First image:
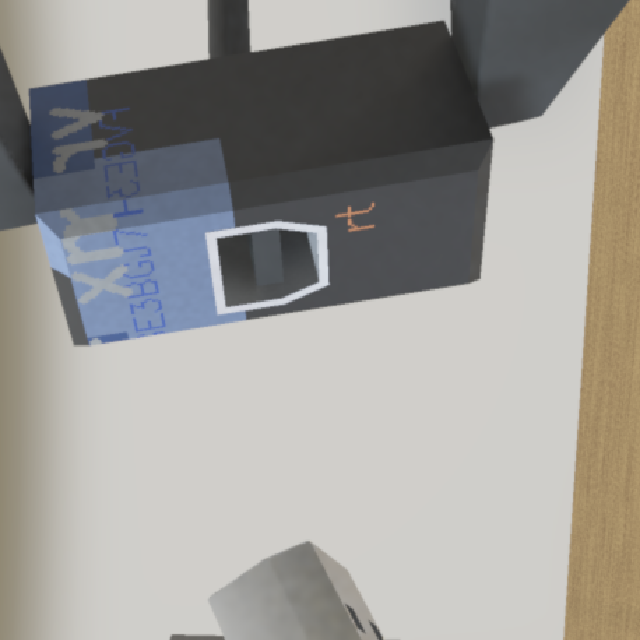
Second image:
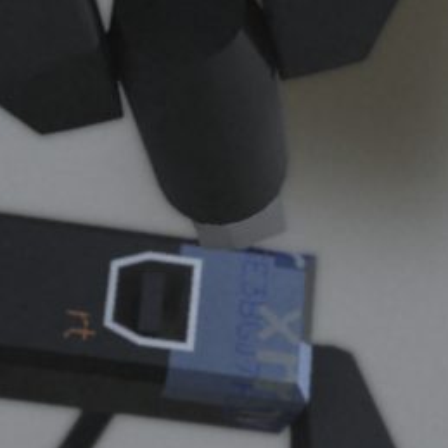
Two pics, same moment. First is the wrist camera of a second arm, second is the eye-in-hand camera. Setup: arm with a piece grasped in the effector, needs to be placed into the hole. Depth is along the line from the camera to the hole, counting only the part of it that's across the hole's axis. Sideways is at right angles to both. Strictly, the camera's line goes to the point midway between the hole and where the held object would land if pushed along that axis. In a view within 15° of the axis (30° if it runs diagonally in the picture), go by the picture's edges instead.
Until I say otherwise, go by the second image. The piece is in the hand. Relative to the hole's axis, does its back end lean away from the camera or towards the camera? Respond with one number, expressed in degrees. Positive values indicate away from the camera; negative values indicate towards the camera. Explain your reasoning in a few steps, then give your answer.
Tip at [231, 207]
30 mm back along its center line: [193, 59]
If it were straight, that would be at [303, 47]
The difference has a component of 46.2 px towards the camera
At about 12.93 px/mm, that's 46.2 / 12.93 = 3.6 mm
Its back end leans asin(3.6 / 30) = 7° that way, so its tip points away from the camera
Answer: -7

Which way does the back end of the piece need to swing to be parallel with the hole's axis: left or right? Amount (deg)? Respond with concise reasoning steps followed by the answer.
Tip at [231, 207]
30 mm back along its center line: [193, 59]
If it were straight, that would be at [303, 47]
The difference has a component of 96.1 px left
At about 14.71 px/mm, that's 96.1 / 14.71 = 6.5 mm
Its back end leans asin(6.5 / 30) = 13° that way, so its tip points right
Answer: 13° right

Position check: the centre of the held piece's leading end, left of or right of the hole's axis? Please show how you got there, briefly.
Tip at [231, 207], hole at [152, 299]
Gap along the axis ≈ 26.9 mm
Pushed straight in, it lands at [188, 302]
Its miss has a component of 33.9 px right
Scale that way ≈ 9.85 px/mm
Offset = 33.9 / 9.85 = 3.4 mm
Answer: Right

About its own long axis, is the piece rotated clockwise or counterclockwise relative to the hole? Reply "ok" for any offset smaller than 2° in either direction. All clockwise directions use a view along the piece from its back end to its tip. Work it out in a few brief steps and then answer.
Across its tip, its midline runs from [191, 221] to [271, 192]
Matched to the hole, that would run from [189, 204] to [273, 209]
So it's rolled about 25° counterclockwise
Answer: Counterclockwise
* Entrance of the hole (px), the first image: [269, 265]
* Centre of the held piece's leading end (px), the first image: [281, 583]
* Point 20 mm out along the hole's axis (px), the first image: [317, 482]
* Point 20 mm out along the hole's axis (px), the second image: [178, 230]
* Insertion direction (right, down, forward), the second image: [-0.12, 0.36, 0.92]
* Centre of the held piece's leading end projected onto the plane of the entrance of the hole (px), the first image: [224, 273]
